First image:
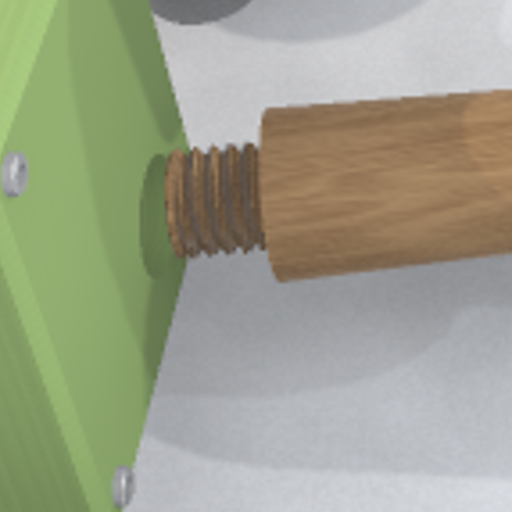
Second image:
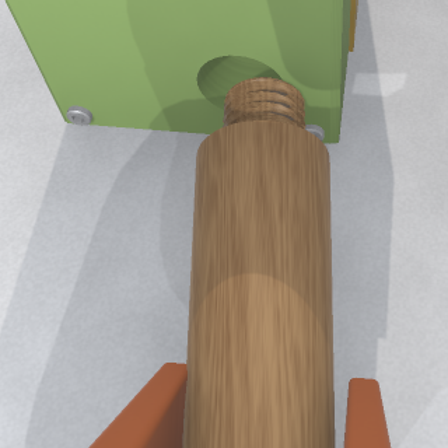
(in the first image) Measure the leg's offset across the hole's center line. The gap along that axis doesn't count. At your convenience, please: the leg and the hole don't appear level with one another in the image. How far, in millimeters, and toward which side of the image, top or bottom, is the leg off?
Toward the top, 2 mm
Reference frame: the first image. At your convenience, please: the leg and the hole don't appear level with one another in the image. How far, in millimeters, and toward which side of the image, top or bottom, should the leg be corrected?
Toward the bottom, 2 mm
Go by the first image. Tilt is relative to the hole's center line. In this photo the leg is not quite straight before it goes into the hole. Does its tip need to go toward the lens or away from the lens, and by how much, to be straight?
Away from the lens, 5°
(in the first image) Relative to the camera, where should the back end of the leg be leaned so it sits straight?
Toward the camera
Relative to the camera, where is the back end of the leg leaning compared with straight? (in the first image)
Away from the camera
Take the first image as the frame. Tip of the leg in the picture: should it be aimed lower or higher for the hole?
higher
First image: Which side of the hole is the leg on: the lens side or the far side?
the far side
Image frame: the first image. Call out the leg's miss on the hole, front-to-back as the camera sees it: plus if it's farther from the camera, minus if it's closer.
+5 mm
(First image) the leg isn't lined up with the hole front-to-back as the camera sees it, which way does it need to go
forward, toward the camera
